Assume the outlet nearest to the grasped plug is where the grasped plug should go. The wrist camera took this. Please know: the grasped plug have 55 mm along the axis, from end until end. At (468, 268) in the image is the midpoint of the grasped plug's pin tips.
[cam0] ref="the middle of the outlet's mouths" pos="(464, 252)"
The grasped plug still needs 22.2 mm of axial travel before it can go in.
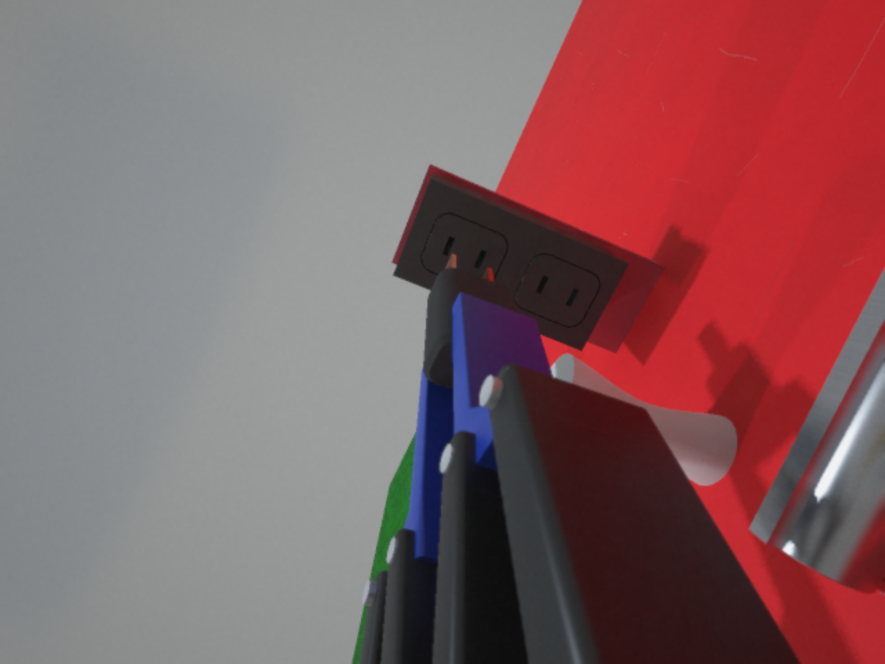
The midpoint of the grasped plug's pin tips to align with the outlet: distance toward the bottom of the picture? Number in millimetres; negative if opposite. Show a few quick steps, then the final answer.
Tip at (468, 268), outlet at (464, 252)
Gap along the axis ≈ 22.2 mm
Pushed straight in, it lands at (465, 254)
Its miss has a component of 2.1 px toward the bottom of the picture
Scale that way ≈ 2.7 px/mm
Offset = 2.1 / 2.7 = 0.8 mm
So: -0.8
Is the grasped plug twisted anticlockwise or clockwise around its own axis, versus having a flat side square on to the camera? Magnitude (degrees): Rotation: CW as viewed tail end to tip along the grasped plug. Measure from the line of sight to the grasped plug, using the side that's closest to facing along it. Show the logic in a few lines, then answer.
Across its tip, its midline runs from (448, 261) to (487, 276)
Square to the camera, that would run from (446, 270) to (489, 267)
So it's rolled about 27° clockwise
So: clockwise, 27 deg
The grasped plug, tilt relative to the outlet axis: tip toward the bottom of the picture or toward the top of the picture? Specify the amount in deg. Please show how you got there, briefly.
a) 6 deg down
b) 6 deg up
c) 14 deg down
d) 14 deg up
Tip at (468, 268)
10 mm back along its center line: (469, 283)
If it were straight, that would be at (469, 276)
The difference has a component of 7.5 px toward the bottom of the picture
At about 3.13 px/mm, that's 7.5 / 3.13 = 2.4 mm
Its tail end leans asin(2.4 / 10) = 14° that way, so its tip points toward the top of the picture
So: d
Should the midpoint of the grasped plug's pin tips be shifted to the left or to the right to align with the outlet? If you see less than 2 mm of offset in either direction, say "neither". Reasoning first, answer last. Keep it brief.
Tip at (468, 268), outlet at (464, 252)
Gap along the axis ≈ 22.2 mm
Pushed straight in, it lands at (465, 254)
Its miss has a component of 1.5 px to the right
Scale that way ≈ 2.73 px/mm
Offset = 1.5 / 2.73 = 0.5 mm
So: neither
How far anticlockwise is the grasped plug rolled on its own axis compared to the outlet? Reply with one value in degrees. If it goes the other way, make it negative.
0
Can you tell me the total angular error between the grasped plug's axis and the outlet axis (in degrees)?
14 deg
